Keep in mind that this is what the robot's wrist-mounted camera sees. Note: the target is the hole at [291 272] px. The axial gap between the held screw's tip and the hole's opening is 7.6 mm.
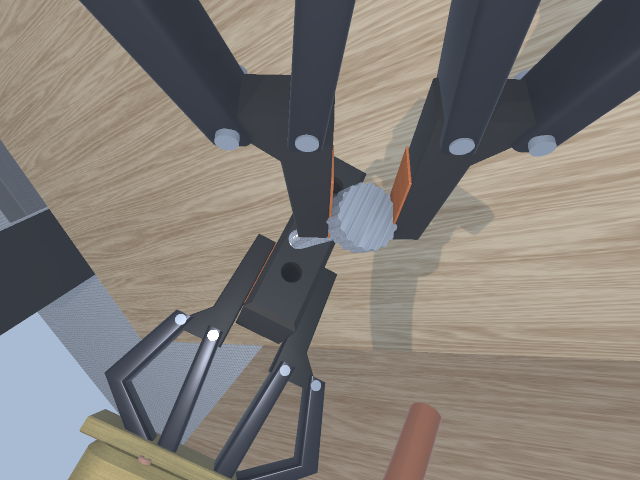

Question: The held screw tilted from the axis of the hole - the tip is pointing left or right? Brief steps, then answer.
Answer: Tip at [297, 239]
50 mm back along its center line: [361, 218]
If it were straight, that would be at [336, 175]
The difference has a component of 26.6 px right
At about 3.34 px/mm, that's 26.6 / 3.34 = 8.0 mm
Its back end leans asin(8.0 / 50) = 9° that way, so its tip points left
=> left
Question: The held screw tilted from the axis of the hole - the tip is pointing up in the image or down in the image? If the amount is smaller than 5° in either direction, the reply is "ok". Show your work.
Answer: Tip at [297, 239]
50 mm back along its center line: [361, 218]
If it were straight, that would be at [336, 175]
The difference has a component of 36.1 px down in the image
At about 3.1 px/mm, that's 36.1 / 3.1 = 11.6 mm
Its back end leans asin(11.6 / 50) = 13° that way, so its tip points up in the image
=> up
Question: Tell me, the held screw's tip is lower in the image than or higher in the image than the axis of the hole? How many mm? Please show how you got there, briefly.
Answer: Tip at [297, 239], hole at [291, 272]
Gap along the axis ≈ 7.6 mm
Pushed straight in, it lands at [293, 246]
Its miss has a component of 26.0 px up in the image
Scale that way ≈ 2.3 px/mm
Offset = 26.0 / 2.3 = 11.3 mm
=> higher, 11.3 mm
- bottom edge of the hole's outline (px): [291, 282]
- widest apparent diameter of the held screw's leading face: 19 px
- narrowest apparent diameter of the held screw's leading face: 18 px
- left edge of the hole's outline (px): [280, 271]
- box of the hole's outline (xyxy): [280, 261, 302, 282]
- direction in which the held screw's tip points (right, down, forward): [-0.41, 0.12, 0.90]
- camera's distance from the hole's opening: 16.0 cm
